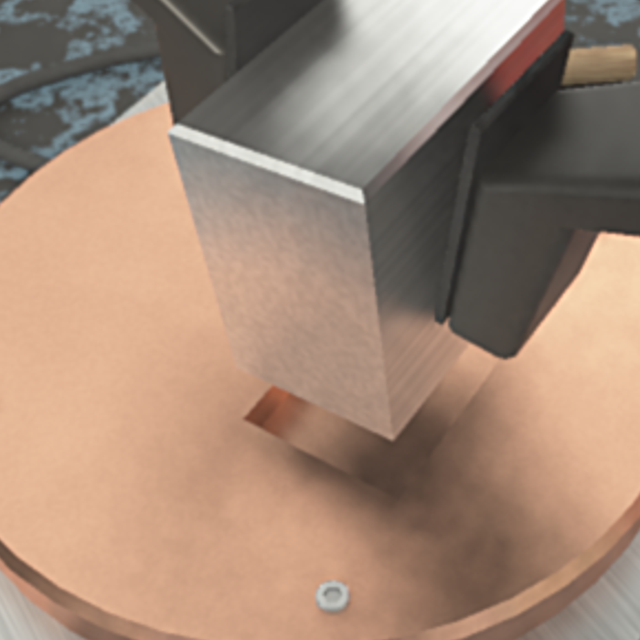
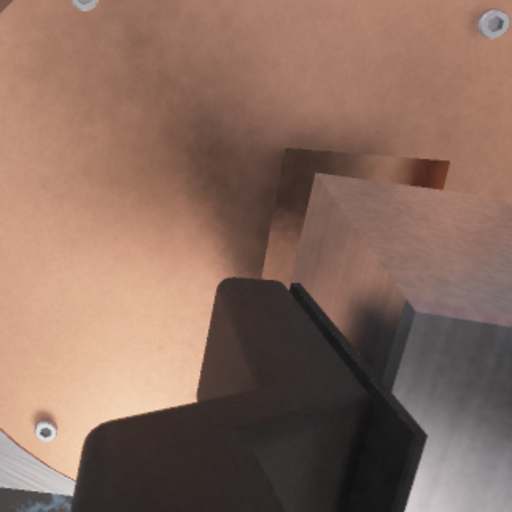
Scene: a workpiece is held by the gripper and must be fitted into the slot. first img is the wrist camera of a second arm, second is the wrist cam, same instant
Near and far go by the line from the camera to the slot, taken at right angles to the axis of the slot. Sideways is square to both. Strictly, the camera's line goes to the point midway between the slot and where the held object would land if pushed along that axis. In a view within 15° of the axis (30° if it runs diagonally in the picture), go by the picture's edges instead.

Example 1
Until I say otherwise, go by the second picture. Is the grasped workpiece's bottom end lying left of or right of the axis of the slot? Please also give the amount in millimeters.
0.0 mm
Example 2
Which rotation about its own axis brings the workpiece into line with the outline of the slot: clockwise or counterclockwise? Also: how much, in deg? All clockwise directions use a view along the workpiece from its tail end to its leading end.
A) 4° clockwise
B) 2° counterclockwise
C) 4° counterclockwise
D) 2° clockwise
B
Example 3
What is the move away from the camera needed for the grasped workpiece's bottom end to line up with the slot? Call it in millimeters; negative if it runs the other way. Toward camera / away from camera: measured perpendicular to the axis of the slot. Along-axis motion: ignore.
-0.2
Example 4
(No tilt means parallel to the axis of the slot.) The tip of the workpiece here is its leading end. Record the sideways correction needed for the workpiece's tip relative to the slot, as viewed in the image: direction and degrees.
Left, 4°
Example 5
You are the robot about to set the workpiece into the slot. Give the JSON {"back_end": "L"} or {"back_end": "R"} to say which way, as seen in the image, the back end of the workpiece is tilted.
{"back_end": "L"}
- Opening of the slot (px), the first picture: (397, 359)
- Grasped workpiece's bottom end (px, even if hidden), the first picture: (398, 307)
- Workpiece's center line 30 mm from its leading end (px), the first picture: (379, 105)
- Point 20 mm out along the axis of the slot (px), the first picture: (399, 253)
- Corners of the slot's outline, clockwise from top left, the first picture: (396, 242), (539, 303), (398, 499), (242, 419)
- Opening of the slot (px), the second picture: (341, 271)
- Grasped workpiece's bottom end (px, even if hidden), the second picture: (370, 307)
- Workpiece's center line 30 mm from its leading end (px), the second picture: (460, 455)
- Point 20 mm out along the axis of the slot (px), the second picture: (398, 342)
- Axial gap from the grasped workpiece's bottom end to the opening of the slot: 10.6 mm
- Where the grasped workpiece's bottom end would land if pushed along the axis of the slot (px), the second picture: (342, 272)
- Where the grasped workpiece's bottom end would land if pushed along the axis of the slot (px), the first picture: (397, 360)
